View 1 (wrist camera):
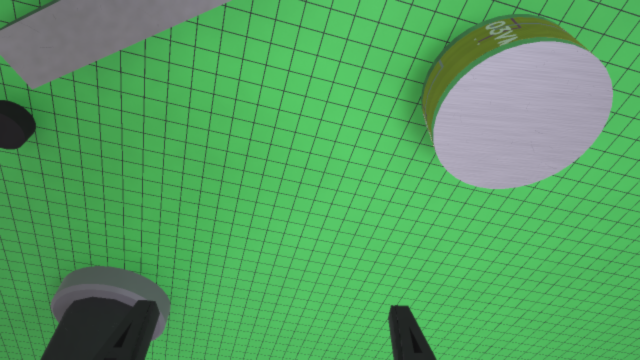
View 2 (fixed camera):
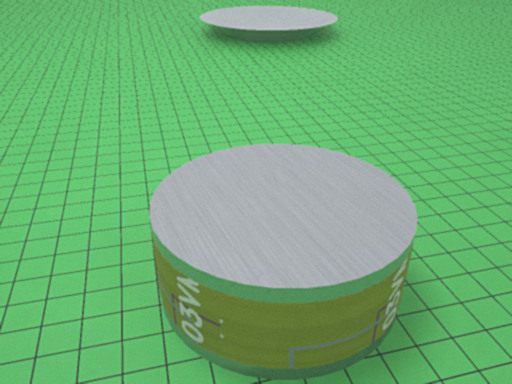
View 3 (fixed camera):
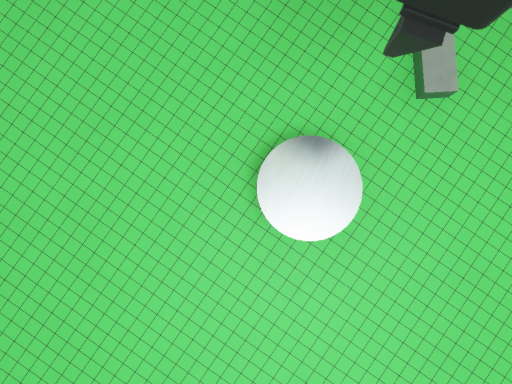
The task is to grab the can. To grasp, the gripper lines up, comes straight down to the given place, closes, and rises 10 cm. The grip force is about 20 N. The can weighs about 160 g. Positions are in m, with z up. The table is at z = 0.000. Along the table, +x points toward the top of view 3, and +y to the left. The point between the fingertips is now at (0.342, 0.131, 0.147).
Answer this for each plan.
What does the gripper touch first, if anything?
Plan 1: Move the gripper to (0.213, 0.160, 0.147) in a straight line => Nothing
